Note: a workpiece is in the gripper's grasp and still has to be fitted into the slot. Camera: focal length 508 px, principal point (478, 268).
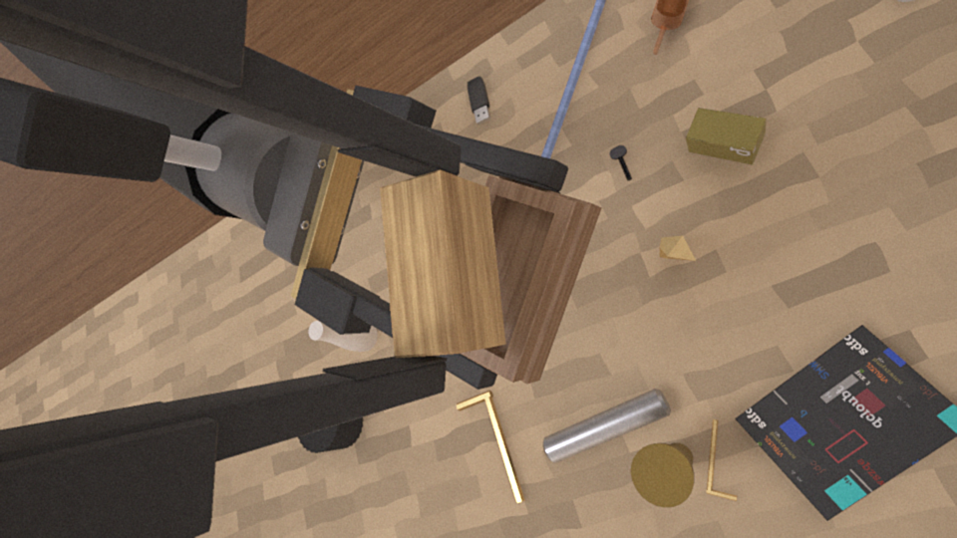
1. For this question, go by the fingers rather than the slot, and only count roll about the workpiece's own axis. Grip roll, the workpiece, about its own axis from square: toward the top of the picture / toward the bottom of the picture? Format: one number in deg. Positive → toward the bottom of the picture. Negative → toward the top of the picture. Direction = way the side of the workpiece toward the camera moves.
-11

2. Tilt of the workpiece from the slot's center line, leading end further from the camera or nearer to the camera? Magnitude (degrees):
further, 2 deg

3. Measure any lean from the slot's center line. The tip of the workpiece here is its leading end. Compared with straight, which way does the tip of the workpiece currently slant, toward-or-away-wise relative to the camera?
Away from the camera

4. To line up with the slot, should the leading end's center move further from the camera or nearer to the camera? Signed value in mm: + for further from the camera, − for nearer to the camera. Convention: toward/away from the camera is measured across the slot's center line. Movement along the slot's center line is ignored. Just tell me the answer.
-4

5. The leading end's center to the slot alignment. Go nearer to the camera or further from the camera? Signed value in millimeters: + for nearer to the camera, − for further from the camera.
+4

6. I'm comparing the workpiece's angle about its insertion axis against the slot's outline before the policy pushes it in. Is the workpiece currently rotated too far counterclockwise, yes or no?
Yes.

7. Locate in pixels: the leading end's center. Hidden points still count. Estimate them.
(469, 269)

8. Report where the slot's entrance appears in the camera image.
(499, 275)

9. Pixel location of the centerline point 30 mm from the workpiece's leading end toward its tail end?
(420, 266)

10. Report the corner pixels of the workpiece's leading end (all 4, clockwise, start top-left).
(436, 203), (488, 190), (504, 341), (450, 346)

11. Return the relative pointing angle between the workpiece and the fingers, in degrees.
0 deg

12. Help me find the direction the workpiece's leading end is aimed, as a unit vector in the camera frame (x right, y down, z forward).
[0.51, 0.04, 0.86]

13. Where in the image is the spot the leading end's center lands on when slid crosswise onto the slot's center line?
(477, 274)

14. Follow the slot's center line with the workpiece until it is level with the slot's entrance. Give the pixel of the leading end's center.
(491, 271)
